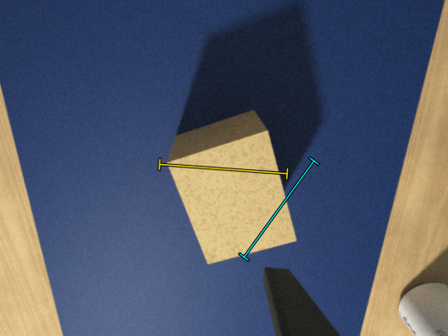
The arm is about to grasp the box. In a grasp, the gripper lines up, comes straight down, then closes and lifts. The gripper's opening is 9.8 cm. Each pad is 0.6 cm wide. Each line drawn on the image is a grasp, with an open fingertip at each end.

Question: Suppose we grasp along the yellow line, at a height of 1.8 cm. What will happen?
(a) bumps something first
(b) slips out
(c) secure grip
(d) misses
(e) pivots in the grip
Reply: c
